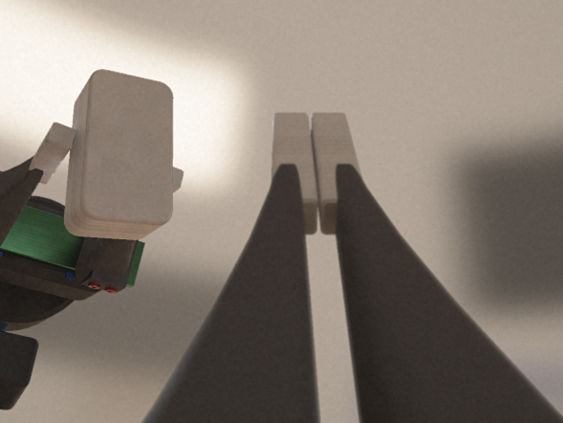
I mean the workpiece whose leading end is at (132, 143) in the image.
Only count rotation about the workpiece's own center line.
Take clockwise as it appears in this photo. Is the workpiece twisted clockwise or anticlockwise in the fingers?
Anticlockwise

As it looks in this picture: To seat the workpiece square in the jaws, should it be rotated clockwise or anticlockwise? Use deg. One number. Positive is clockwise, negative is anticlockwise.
+14

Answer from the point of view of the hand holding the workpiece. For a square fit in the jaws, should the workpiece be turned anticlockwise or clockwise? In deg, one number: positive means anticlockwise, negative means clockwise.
+14

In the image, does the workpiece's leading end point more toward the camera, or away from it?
Toward
